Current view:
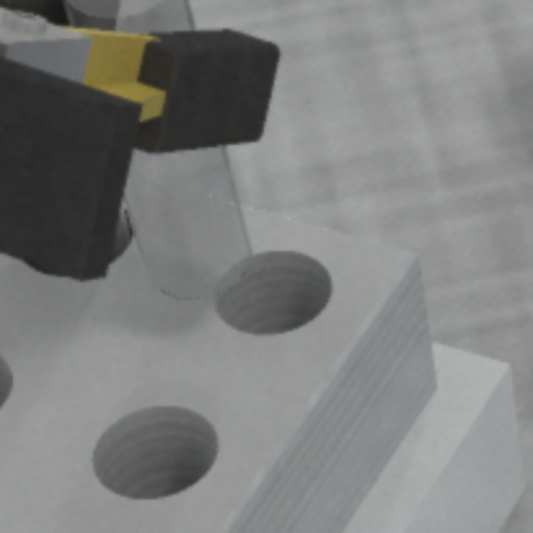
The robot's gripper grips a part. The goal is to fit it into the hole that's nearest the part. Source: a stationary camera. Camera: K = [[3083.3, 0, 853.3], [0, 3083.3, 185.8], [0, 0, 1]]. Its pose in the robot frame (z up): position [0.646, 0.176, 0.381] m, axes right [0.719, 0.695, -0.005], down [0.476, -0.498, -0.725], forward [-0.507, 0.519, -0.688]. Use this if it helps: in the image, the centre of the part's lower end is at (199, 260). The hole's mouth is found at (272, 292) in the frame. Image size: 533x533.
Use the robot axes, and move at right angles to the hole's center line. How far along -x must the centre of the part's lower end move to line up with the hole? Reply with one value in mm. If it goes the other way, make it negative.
-3
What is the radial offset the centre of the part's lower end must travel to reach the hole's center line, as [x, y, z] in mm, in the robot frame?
[2.6, 10.2, 0.0]
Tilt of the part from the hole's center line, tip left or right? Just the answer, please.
right
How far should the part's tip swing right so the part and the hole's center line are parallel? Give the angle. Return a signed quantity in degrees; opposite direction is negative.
-2.0
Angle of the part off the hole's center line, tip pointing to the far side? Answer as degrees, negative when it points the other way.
7.9
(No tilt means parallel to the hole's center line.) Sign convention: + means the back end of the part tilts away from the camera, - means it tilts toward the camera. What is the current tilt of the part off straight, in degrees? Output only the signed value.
-7.9
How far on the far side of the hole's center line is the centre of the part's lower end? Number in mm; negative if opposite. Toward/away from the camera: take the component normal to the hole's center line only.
-3
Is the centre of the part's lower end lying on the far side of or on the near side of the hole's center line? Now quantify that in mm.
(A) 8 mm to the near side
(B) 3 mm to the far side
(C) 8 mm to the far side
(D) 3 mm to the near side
D
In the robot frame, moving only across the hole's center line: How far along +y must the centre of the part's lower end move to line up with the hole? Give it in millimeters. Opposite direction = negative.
10
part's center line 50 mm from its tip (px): (140, 48)
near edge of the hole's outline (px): (281, 333)
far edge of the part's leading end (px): (191, 223)
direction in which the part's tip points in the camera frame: [0.00, 0.62, 0.78]
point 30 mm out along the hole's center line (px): (246, 153)
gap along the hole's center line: 13 mm
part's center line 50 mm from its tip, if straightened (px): (146, 13)
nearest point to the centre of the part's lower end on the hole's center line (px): (261, 235)
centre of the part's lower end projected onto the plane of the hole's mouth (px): (211, 317)
